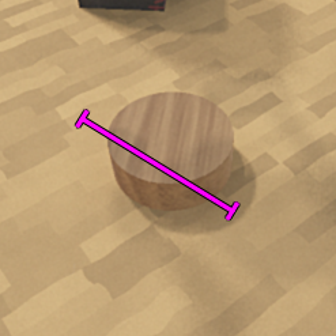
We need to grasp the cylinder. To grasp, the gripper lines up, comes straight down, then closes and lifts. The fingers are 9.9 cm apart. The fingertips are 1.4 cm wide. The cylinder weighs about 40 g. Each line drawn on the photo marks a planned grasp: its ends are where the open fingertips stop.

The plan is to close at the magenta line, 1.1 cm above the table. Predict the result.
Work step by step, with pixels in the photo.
Open fingertips: (82, 118) and (232, 211)
Way in: clear.
The fingers overlap it by 1.1 cm from their tips.
Width at the pads: 6.0 cm
Once gripped, the pads press on it about 15° from head-on.
Weight: about 40 g
Center of mass: (171, 148), 1.3 cm horizontally from the middle of where it's gripped
The pads can hold that.
Answer: It's held firmly, and lifts cleanly.
